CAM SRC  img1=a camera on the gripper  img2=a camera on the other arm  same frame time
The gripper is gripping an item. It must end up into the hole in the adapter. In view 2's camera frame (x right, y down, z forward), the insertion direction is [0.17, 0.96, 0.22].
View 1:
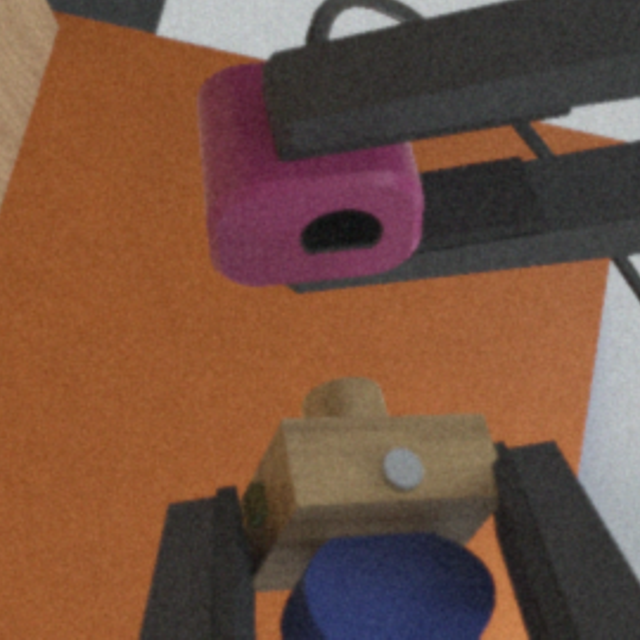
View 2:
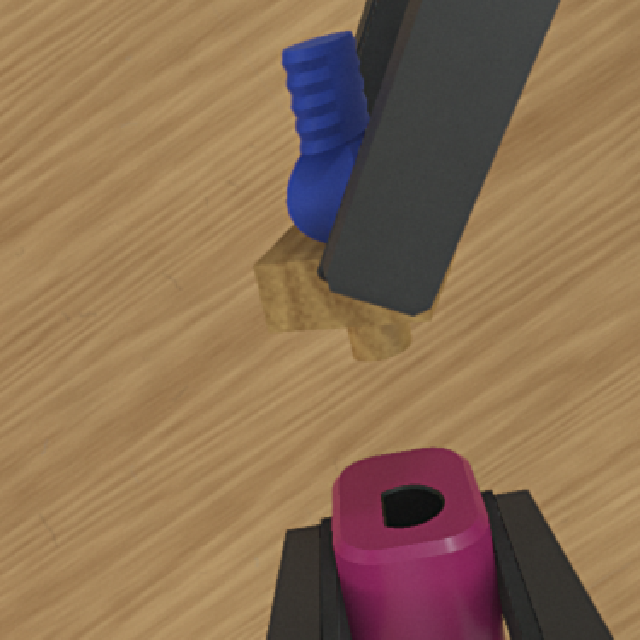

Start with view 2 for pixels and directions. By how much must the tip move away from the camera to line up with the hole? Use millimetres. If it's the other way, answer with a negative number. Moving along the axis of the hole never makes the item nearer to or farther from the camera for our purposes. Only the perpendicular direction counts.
-3.5

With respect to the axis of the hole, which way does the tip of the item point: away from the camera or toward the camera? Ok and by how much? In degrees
Away, 3°

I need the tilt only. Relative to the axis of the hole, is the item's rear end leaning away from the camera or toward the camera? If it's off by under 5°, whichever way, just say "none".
none

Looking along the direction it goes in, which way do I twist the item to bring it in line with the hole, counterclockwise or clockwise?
Twist it 17° counterclockwise.

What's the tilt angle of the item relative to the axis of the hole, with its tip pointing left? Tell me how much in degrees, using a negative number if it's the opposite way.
-1

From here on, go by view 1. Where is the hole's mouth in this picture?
(341, 235)

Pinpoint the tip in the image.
(340, 397)

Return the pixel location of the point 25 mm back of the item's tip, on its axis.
(388, 611)

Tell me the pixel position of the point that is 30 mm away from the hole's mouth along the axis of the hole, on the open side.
(378, 443)

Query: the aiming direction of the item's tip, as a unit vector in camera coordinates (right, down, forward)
[-0.17, -0.72, 0.68]

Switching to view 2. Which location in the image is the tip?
(379, 346)

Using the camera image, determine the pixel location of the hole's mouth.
(406, 505)

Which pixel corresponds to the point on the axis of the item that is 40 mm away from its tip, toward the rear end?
(324, 68)

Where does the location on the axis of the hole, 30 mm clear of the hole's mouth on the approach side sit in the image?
(373, 311)

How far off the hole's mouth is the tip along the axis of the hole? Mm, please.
23.5 mm

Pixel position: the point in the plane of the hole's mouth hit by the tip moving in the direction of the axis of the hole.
(404, 492)

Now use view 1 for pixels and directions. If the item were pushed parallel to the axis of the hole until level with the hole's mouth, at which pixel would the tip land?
(315, 238)

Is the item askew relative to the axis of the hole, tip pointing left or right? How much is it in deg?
Left, 3°

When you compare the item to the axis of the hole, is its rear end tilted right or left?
Right
